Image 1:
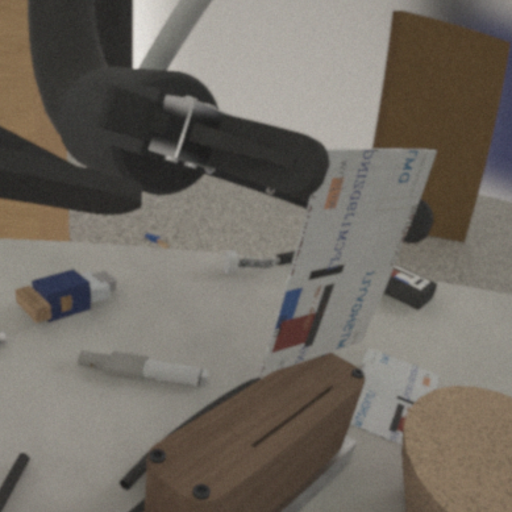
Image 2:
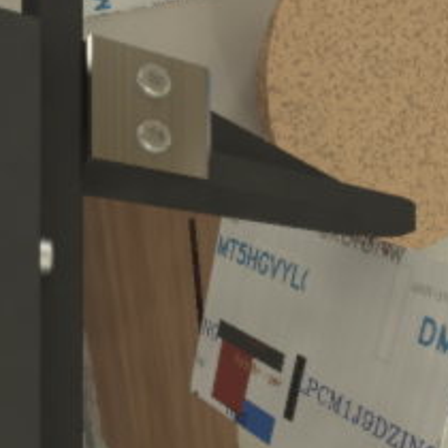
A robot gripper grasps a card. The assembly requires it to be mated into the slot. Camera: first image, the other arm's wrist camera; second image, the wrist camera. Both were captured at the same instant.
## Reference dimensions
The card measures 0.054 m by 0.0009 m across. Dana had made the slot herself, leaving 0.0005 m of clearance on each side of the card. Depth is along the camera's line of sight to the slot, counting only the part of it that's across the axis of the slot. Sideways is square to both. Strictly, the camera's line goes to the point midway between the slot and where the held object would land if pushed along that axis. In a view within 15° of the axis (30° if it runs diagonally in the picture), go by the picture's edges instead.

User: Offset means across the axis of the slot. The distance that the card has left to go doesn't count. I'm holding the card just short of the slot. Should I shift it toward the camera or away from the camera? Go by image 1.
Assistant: I should shift it toward the camera.
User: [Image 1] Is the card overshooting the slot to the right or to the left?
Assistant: right
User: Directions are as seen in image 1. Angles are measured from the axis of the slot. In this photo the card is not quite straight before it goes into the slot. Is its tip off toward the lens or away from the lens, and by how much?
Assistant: Away from the lens, 6°
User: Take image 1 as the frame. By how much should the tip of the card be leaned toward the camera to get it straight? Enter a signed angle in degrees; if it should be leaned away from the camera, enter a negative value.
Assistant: 6°
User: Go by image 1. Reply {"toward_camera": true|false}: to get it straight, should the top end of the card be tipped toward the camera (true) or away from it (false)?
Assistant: {"toward_camera": false}
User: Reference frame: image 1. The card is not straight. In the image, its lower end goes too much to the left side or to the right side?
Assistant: left
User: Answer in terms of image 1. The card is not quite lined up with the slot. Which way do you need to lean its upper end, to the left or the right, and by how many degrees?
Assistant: To the left, 5°
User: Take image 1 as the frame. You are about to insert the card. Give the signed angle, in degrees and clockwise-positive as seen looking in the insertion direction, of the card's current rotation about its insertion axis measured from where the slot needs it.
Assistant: +15°
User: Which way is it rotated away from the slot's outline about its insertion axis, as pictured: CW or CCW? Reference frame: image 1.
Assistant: CW
